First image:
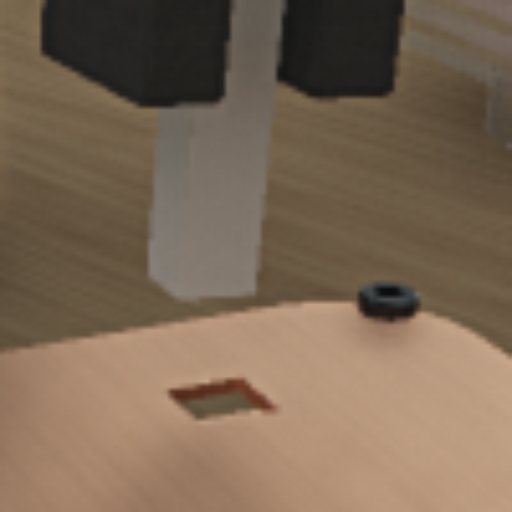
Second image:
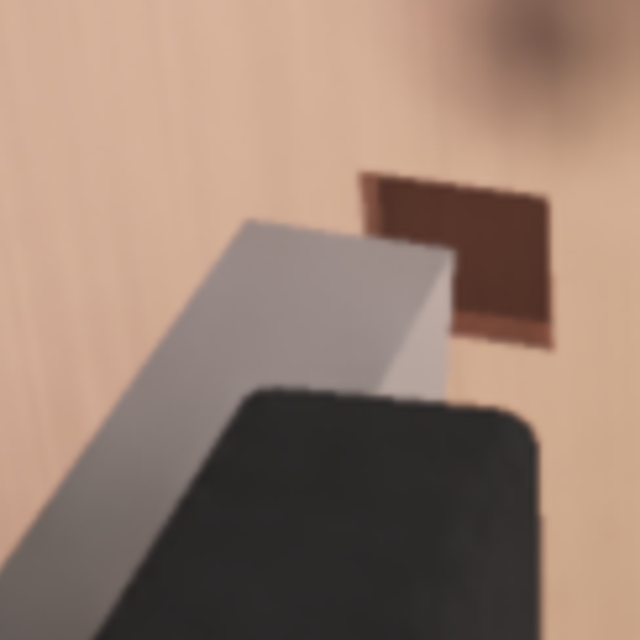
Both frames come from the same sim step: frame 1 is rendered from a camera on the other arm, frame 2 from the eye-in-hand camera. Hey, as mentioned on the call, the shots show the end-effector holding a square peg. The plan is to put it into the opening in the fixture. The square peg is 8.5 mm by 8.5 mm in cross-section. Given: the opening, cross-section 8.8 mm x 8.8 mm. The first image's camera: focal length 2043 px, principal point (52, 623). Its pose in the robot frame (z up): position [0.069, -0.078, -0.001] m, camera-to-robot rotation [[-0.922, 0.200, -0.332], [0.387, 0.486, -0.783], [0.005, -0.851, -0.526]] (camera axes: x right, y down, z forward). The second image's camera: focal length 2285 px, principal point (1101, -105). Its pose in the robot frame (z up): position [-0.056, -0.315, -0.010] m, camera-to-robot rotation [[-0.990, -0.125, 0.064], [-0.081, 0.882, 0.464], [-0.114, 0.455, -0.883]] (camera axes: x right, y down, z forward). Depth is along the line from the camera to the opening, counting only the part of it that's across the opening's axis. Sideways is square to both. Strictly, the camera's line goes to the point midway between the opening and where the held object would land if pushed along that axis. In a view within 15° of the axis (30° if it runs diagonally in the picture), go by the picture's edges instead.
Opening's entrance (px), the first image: (220, 399)
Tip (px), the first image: (200, 284)
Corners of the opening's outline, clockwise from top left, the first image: (164, 389), (239, 376), (278, 410), (201, 424)
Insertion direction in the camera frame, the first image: [-0.01, 0.85, 0.53]
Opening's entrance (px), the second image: (457, 262)
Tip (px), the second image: (347, 318)
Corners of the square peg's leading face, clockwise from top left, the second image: (246, 217), (453, 250), (445, 415), (244, 385)
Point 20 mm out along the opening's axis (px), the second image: (270, 566)
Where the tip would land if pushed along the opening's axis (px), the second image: (444, 172)
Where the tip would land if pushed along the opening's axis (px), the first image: (196, 381)

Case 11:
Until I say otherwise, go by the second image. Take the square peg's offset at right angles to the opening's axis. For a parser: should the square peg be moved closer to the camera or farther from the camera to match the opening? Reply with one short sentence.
It should be moved farther from the camera.

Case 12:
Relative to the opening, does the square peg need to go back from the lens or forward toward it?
Back from the lens, 4.3 mm.

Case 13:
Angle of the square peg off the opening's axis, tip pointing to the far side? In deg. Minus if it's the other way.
4.9

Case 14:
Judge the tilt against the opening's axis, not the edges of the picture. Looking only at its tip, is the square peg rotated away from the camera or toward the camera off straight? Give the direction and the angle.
Away from the camera, 4.9°

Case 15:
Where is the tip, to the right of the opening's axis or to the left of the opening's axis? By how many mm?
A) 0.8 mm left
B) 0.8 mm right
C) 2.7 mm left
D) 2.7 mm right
C

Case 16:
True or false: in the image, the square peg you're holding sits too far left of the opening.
True
